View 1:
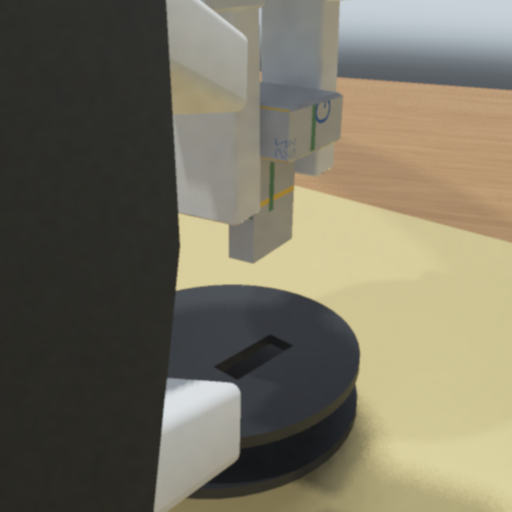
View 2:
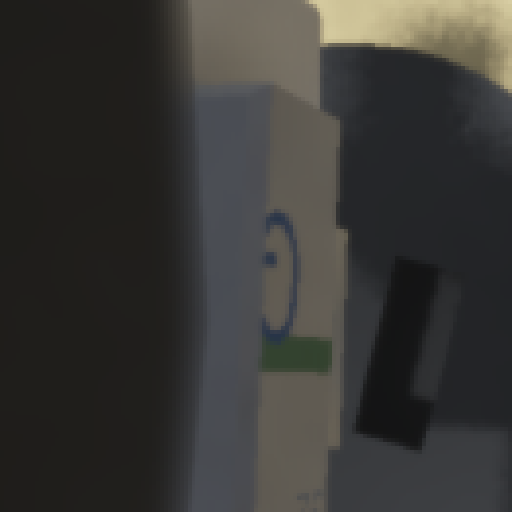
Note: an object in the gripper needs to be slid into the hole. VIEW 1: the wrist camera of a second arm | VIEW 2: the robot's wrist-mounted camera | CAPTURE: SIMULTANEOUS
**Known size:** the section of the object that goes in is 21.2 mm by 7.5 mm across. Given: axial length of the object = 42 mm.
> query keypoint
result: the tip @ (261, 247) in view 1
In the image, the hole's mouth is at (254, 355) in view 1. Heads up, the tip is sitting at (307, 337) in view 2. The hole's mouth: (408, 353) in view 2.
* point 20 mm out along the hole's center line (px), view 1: (254, 294)
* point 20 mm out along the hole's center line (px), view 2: (348, 356)
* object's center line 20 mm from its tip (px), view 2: (208, 329)
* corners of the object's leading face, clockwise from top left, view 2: (276, 231), (347, 230), (339, 447), (268, 443)
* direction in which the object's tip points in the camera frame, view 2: [0.27, 0.06, 0.96]
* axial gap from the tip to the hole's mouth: 33.7 mm
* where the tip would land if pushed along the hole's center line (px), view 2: (417, 336)
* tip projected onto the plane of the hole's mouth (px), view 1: (261, 353)
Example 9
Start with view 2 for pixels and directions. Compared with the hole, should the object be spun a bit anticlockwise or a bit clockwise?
clockwise
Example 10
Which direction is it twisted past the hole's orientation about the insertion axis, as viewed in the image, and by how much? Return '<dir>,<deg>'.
counterclockwise,14
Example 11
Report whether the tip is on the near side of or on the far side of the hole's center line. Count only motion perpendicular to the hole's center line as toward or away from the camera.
near side
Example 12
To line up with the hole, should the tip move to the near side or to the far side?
far side
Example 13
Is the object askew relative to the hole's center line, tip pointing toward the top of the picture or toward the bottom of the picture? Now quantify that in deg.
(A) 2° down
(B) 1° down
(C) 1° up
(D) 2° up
A
